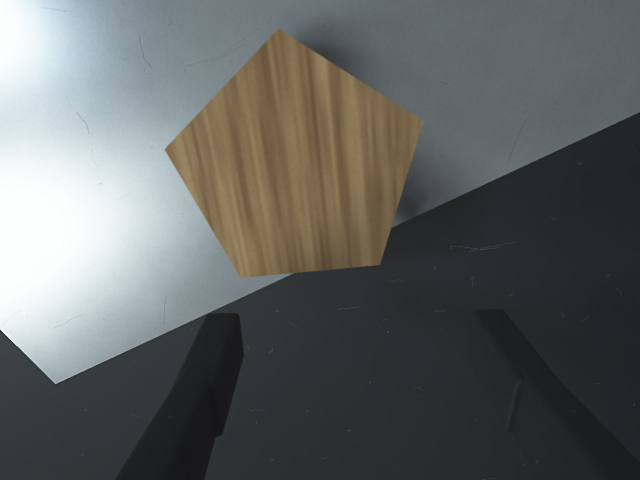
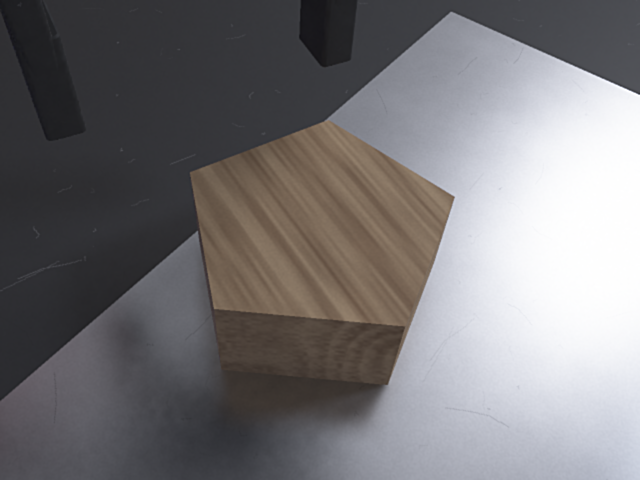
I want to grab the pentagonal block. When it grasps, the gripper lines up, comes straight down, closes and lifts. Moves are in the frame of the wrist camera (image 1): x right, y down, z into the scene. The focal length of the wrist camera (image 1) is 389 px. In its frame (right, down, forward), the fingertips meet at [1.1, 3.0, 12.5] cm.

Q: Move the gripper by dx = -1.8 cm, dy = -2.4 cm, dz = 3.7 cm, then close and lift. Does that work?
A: Yes
